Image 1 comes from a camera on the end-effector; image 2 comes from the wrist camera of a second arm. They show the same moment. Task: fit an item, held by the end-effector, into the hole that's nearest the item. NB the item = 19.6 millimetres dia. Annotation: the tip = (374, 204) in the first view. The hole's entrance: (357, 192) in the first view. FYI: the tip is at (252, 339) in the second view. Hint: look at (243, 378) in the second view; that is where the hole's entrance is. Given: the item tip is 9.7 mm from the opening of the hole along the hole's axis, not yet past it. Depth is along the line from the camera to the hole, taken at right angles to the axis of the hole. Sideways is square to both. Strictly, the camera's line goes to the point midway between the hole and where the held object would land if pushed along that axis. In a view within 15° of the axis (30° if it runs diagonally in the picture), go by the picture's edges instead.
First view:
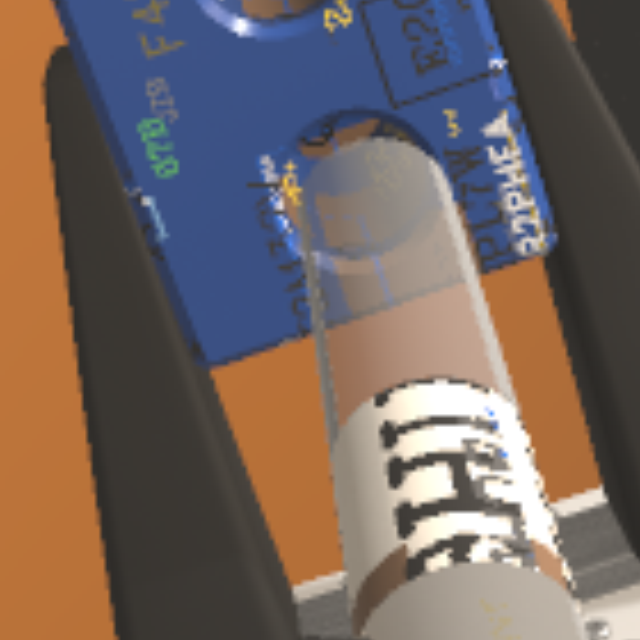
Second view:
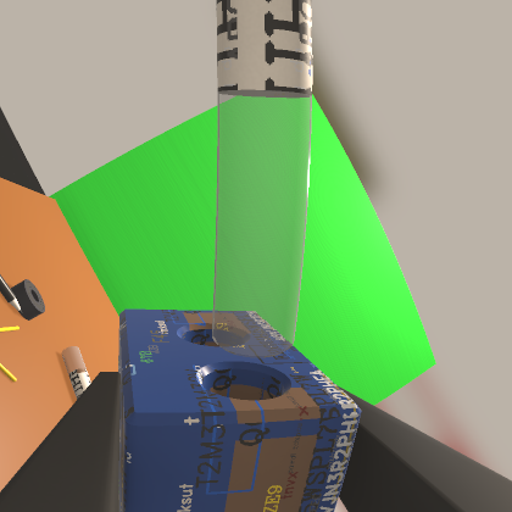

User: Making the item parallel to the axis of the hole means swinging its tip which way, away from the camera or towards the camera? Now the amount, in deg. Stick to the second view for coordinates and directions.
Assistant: 9° towards
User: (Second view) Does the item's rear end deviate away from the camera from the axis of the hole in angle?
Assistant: no
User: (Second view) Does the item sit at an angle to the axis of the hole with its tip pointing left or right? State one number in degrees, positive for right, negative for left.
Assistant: +1
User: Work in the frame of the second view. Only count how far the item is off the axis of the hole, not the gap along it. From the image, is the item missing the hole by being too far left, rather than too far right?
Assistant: No
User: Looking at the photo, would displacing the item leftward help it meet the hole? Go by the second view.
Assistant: Yes
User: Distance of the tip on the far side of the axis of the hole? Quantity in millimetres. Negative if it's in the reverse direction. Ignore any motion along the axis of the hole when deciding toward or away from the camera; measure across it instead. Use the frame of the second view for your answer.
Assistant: +1.4
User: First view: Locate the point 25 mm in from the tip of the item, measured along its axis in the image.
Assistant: (396, 304)
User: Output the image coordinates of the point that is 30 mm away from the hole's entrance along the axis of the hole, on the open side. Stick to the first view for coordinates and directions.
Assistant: (386, 271)
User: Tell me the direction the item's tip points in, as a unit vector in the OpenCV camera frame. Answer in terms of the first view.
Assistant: [-0.06, -0.47, 0.88]
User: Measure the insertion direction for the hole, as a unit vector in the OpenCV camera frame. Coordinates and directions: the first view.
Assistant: [-0.08, -0.32, 0.94]
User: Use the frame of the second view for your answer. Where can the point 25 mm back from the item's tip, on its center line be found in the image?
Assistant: (260, 236)
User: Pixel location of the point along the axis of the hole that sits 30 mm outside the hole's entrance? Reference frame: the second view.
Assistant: (256, 254)
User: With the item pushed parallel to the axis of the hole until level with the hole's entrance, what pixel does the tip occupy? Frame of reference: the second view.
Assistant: (248, 377)
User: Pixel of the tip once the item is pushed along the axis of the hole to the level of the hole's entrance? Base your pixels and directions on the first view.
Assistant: (365, 182)
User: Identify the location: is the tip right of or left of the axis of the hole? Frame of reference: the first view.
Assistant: right
